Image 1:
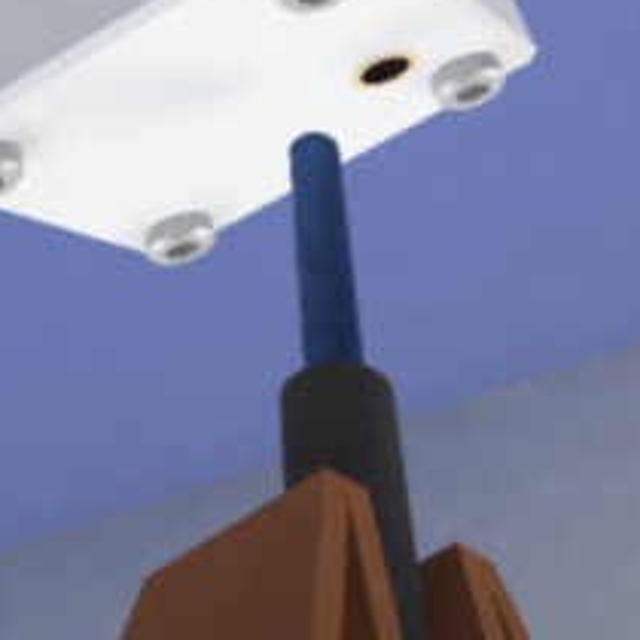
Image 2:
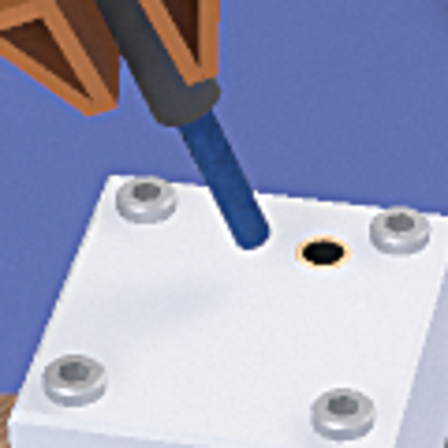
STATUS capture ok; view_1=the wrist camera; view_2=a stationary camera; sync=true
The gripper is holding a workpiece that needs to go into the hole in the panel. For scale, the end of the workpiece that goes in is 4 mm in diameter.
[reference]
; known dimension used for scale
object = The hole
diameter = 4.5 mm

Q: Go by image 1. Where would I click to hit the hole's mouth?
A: [385, 70]

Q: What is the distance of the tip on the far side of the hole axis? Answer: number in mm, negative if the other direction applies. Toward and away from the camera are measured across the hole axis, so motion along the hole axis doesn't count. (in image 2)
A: -4.2

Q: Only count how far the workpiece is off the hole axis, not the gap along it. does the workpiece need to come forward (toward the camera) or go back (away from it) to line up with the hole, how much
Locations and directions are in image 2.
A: back, 4.2 mm

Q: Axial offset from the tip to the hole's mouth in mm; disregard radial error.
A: 4.8 mm

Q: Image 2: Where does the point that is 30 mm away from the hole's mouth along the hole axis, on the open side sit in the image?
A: [318, 9]

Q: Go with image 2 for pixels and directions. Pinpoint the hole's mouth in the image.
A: [323, 253]

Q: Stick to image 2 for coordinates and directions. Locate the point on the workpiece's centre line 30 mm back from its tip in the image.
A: [138, 5]

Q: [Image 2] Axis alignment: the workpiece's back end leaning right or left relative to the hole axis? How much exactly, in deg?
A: left, 21°

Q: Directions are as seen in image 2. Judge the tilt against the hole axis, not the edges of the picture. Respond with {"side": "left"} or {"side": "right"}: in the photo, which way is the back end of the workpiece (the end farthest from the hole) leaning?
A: {"side": "left"}

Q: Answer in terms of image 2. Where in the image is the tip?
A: [255, 241]

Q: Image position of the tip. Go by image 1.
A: [313, 143]

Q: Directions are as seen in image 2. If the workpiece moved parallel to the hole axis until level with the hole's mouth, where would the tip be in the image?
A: [257, 278]

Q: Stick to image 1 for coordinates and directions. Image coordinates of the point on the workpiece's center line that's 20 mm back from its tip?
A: [340, 433]

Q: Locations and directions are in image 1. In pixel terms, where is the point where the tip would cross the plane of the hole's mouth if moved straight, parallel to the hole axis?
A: [294, 82]

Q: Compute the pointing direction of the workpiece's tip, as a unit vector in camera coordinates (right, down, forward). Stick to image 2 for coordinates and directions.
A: [0.31, 0.66, 0.68]

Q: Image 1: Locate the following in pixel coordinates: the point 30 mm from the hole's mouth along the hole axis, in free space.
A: [555, 528]

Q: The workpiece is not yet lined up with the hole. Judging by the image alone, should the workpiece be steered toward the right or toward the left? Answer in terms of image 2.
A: Toward the right

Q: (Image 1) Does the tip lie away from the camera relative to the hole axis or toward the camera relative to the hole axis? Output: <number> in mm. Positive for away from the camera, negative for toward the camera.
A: -3.6

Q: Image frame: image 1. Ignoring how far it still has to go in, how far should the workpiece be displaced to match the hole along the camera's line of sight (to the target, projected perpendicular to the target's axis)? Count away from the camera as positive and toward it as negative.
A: +3.6 mm
